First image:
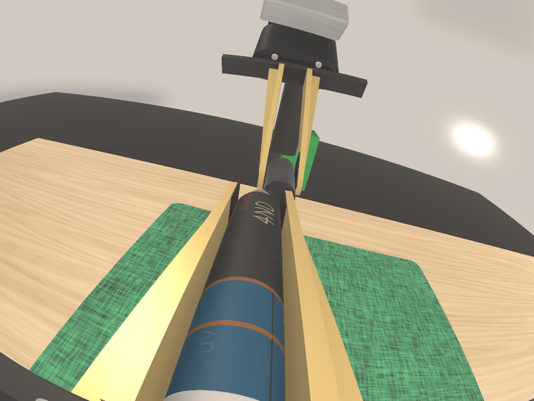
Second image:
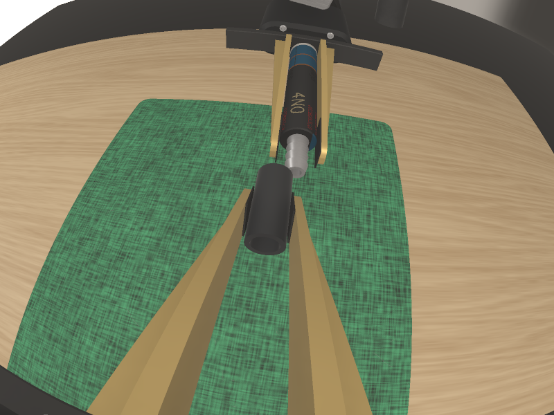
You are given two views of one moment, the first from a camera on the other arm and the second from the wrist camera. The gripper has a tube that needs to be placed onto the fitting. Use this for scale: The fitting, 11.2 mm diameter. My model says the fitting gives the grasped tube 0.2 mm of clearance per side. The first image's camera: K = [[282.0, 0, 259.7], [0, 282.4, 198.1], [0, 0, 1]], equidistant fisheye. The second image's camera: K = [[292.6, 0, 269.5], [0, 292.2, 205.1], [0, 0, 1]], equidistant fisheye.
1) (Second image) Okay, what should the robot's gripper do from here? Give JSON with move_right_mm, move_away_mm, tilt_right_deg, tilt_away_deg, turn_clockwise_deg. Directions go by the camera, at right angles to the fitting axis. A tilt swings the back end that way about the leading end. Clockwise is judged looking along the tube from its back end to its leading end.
{"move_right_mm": 9.1, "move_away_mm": 1.5, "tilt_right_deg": 1, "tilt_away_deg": 8, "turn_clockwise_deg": 0}
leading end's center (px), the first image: (279, 196)
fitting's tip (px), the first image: (259, 197)
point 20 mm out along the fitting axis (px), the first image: (261, 185)
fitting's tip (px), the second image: (295, 172)
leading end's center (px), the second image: (275, 175)
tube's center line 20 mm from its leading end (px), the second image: (270, 210)
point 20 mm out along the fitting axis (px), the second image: (292, 210)
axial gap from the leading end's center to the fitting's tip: 3.9 mm
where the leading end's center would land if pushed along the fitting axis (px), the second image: (276, 168)
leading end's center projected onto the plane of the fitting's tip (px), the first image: (279, 198)
